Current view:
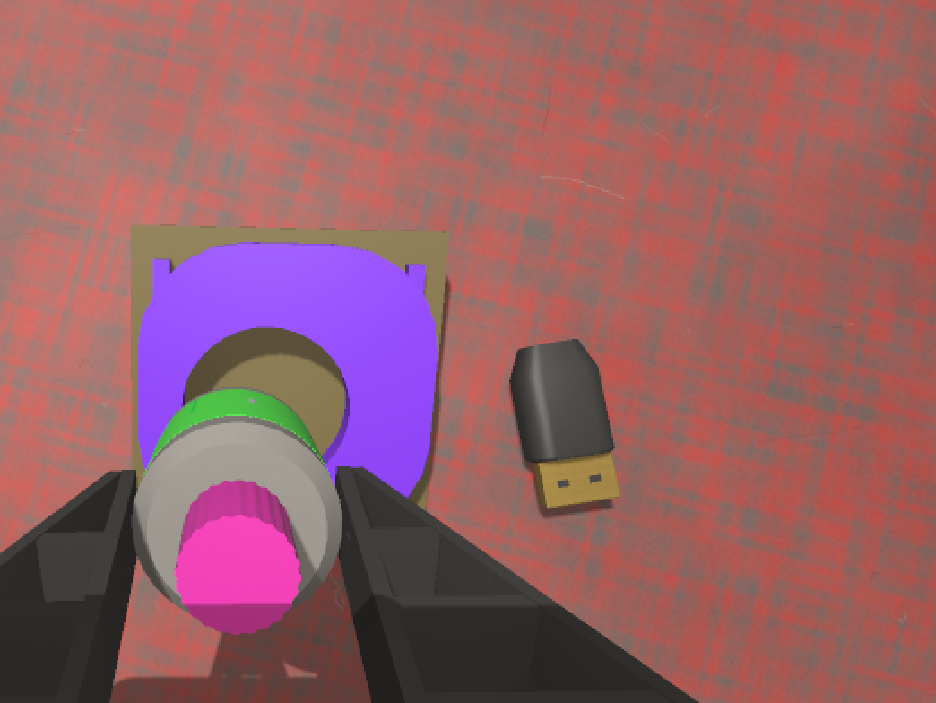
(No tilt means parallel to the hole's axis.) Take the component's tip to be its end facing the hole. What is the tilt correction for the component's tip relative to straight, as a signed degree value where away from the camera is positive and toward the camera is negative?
-4°

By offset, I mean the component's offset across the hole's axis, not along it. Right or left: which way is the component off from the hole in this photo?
It's off to the left.

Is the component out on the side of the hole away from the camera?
Yes

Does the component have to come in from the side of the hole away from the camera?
Yes
